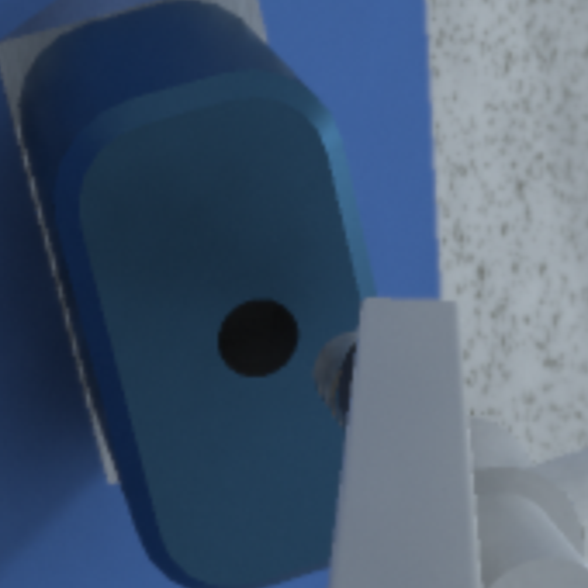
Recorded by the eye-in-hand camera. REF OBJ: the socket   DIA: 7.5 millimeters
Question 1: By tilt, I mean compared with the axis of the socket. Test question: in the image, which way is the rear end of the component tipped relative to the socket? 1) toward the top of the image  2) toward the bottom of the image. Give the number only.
1
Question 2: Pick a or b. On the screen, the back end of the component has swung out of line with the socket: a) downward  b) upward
b
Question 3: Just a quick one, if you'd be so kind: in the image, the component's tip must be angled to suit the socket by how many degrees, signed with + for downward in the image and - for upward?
-2°
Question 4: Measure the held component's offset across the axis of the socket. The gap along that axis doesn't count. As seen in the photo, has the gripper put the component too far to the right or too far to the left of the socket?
It has put it too far to the right.
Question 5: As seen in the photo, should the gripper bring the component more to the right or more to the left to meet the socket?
It should bring it more to the left.
